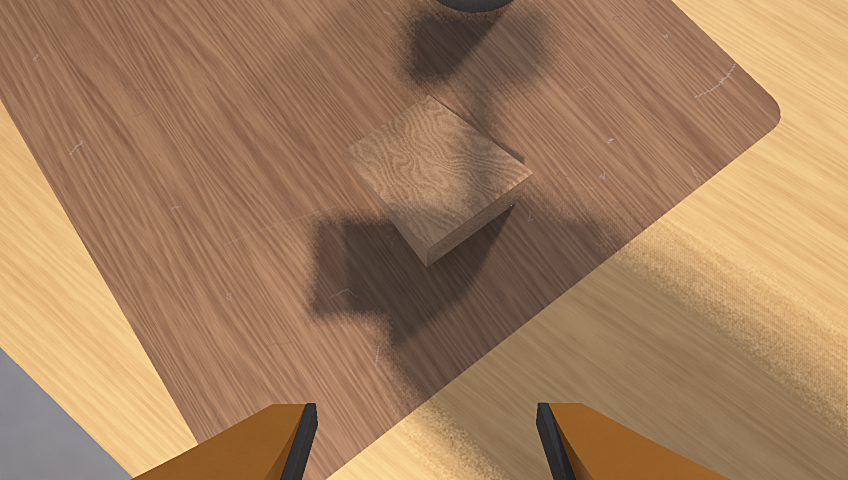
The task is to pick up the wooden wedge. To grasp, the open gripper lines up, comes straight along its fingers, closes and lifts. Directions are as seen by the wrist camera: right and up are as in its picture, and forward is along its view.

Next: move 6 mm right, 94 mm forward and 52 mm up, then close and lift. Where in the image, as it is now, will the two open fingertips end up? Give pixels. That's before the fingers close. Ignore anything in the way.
[381, 213] and [498, 212]

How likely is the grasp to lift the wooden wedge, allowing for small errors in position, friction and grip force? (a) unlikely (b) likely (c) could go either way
a
